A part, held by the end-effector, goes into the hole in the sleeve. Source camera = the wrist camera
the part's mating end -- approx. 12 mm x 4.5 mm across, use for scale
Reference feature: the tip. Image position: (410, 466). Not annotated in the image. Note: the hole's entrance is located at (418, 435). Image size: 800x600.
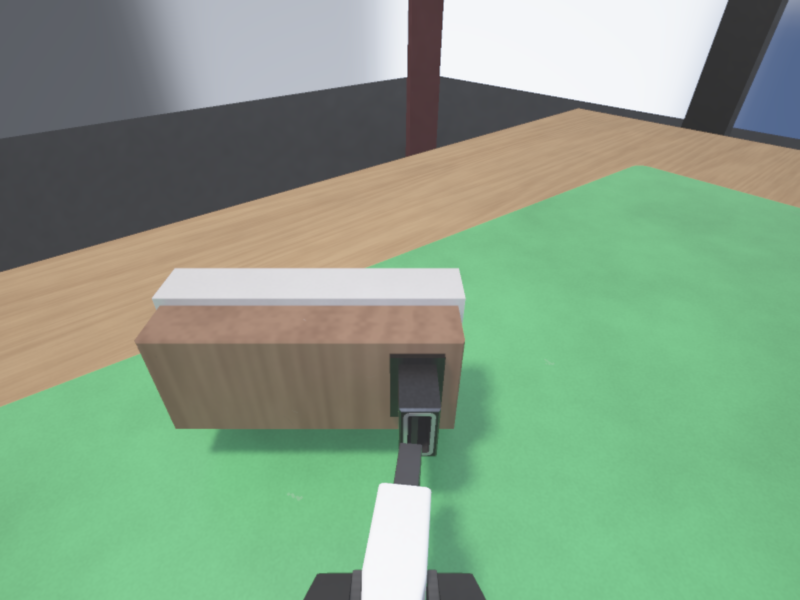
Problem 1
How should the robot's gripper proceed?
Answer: Tilt the part's back end 6.1 deg right and 13.2 deg to the far side, pivoting on its tip. Move the part 2.1 mm right and 2.3 mm to the near side. Then push it straight in.
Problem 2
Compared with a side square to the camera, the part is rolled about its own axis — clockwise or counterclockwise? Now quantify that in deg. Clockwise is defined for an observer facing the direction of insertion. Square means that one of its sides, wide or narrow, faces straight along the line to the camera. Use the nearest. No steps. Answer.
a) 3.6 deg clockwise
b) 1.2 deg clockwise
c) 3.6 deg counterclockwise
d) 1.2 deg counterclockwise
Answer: c
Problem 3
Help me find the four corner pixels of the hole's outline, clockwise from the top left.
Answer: (407, 415), (431, 415), (429, 452), (406, 452)
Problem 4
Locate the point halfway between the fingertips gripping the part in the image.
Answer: (394, 589)
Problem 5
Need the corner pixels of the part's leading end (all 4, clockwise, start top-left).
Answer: (399, 441), (422, 443), (420, 489), (398, 487)
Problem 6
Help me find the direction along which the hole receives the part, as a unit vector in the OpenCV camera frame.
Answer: [0.00, -0.60, 0.80]
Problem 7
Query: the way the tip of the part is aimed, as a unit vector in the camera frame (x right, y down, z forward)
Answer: [0.12, -0.40, 0.91]
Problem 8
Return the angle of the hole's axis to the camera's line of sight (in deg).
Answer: 52.8 deg
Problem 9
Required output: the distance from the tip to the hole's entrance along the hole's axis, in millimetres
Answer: 5.8 mm
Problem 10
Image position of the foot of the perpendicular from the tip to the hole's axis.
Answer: (420, 458)
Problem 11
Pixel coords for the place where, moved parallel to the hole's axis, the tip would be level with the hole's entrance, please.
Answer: (409, 442)
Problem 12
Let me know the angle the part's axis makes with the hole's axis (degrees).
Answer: 14.5 deg
